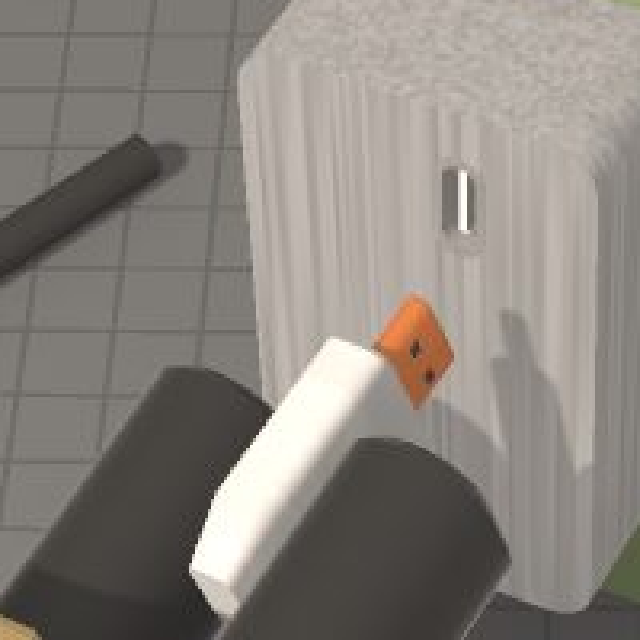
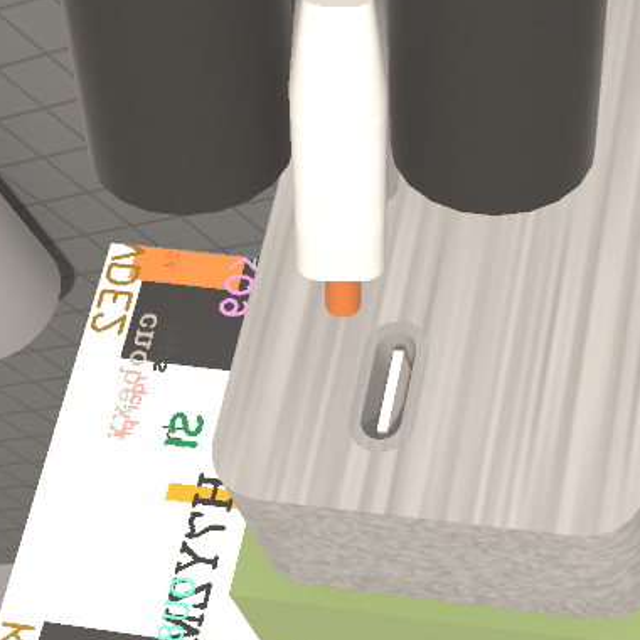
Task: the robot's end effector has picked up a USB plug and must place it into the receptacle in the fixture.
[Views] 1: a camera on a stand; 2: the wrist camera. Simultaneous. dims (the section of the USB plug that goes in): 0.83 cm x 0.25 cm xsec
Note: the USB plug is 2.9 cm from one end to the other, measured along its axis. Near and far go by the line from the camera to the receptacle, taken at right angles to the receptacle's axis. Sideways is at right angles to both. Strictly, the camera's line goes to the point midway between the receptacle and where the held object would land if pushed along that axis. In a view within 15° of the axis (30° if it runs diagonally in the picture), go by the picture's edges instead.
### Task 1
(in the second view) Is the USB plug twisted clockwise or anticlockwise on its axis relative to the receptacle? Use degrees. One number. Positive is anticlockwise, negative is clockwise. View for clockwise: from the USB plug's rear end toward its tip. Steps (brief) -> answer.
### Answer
Across its tip, its midline runs from [326, 275] to [361, 276]
Matched to the receptacle, that would run from [327, 272] to [361, 278]
So it's rolled about 11° anticlockwise
Final answer: 11
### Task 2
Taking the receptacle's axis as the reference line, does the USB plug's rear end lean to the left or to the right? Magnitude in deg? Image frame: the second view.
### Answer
13° right
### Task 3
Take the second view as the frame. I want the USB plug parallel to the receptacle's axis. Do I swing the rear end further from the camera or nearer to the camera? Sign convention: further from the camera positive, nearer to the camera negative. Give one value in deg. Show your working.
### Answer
Tip at [344, 275]
20 mm back along its center line: [341, 65]
If it were straight, that would be at [284, 118]
The difference has a component of 37.1 px further from the camera
At about 12.67 px/mm, that's 37.1 / 12.67 = 2.9 mm
Its rear end leans asin(2.9 / 20) = 8° that way, so its tip points nearer to the camera
Final answer: -8
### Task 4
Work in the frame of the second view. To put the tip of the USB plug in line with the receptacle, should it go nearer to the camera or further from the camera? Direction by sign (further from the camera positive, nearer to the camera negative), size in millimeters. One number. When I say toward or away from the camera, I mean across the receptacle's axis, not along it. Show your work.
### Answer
The second view: tip at [344, 275], receptacle at [388, 385]
The first view: tip at [432, 326], receptacle at [458, 208]
Let g be the gap along the axis, d the offset away from the second view's camera, and s the offset to the right in the second view
s ≈ -0.2 mm
In the second view it looks 8.4 mm out along the axis: 0.47 g + 0.88 d = 8.4
In the first view it looks 8.8 mm out along the axis: 0.77 g + 0.36 d + 0.52 s = 8.8
Solving: g = 9.5 mm, d = 4.5 mm
Final answer: -4.5
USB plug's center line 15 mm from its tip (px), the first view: [329, 470]
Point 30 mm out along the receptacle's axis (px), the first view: [282, 457]
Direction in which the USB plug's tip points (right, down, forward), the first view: [0.56, -0.79, 0.27]
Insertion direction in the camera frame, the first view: [0.48, -0.71, 0.52]
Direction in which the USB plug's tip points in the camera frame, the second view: [-0.03, 0.69, 0.73]
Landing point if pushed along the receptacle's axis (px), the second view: [367, 337]
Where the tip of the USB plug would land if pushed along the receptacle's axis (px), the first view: [485, 250]
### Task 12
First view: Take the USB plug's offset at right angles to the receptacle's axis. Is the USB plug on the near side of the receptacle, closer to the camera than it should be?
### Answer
No
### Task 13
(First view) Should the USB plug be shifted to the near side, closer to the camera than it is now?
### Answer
Yes
